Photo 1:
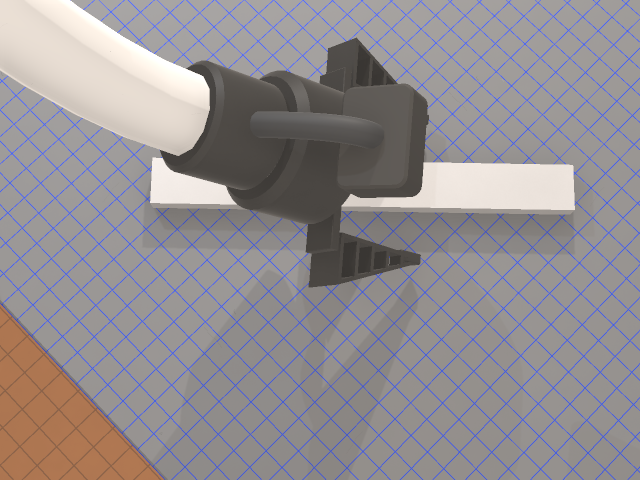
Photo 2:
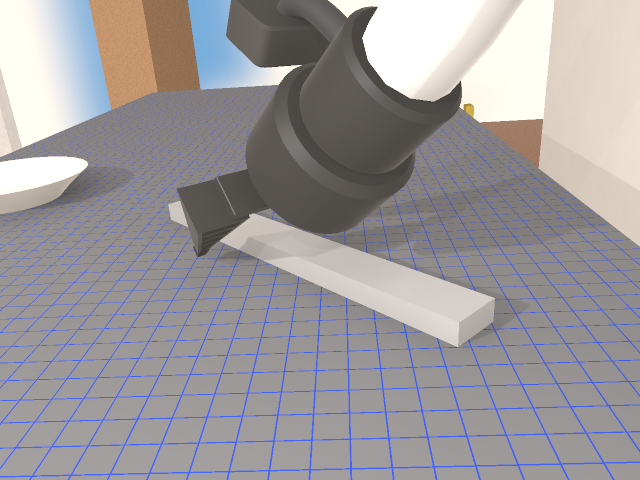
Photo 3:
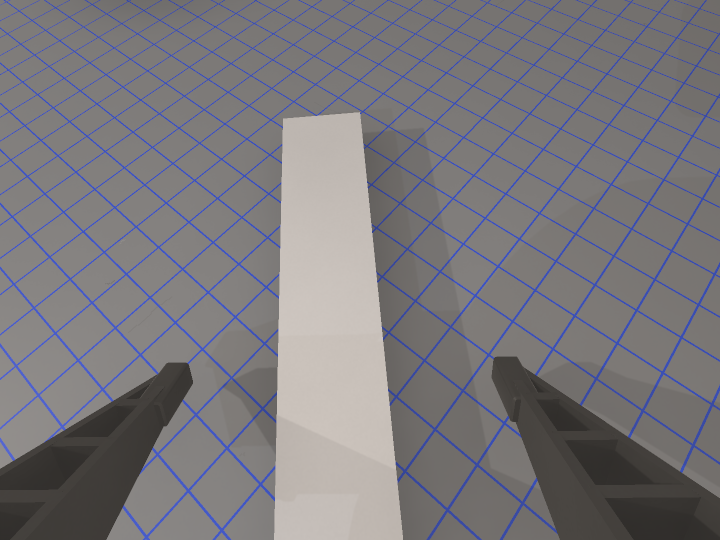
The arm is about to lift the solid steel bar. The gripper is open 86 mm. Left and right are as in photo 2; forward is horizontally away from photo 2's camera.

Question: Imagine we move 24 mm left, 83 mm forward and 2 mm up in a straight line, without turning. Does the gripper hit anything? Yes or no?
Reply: Yes
